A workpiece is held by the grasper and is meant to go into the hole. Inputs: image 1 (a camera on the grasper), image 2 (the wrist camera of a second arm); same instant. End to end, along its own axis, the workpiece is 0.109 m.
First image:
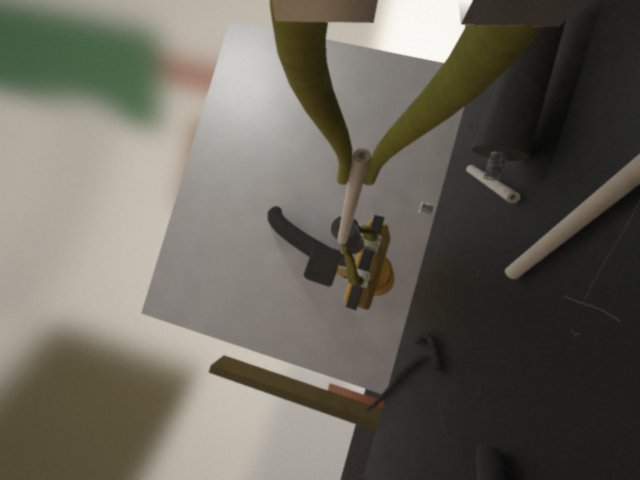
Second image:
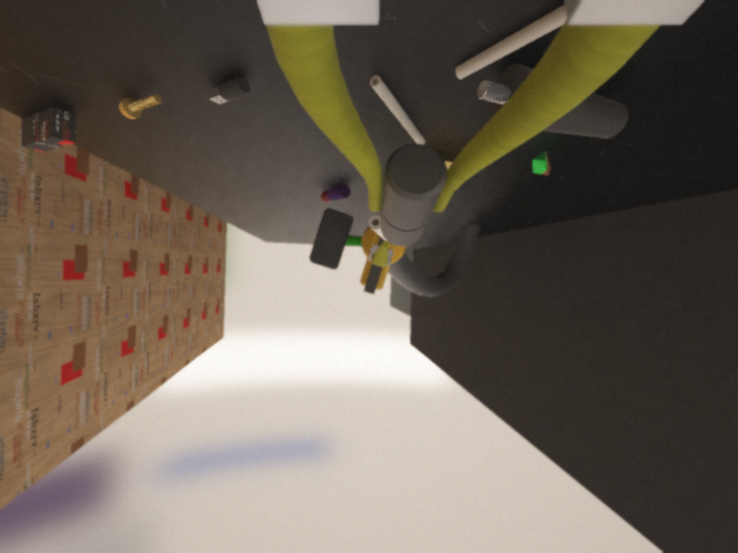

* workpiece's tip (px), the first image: (342, 240)
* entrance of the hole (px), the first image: (343, 227)
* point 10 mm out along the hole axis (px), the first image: (340, 223)
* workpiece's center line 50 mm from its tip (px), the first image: (348, 213)
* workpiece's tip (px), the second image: (375, 222)
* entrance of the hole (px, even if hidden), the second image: (402, 225)
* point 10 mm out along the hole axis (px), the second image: (400, 232)
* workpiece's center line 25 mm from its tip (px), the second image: (379, 227)
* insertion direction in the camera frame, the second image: [0.00, -0.21, -0.98]
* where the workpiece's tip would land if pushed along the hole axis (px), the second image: (375, 214)
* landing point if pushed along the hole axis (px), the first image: (344, 243)
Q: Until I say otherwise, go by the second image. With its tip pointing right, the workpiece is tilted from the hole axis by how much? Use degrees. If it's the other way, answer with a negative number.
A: -4.5
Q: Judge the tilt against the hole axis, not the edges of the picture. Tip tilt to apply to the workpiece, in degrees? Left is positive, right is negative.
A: -4.5°
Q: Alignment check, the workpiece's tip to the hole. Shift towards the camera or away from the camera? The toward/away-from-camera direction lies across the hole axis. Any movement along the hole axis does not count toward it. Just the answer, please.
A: towards
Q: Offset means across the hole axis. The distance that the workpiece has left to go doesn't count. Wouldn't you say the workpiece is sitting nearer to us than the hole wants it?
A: No
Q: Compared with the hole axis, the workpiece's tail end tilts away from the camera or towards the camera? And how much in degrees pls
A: away, 15.6°
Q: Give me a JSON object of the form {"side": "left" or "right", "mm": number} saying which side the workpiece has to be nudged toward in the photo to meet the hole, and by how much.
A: {"side": "right", "mm": 13.0}
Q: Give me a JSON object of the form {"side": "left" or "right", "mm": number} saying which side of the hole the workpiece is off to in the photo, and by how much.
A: {"side": "left", "mm": 13.0}
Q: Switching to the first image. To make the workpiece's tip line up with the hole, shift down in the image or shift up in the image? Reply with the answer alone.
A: up
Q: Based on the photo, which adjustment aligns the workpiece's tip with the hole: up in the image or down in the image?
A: up
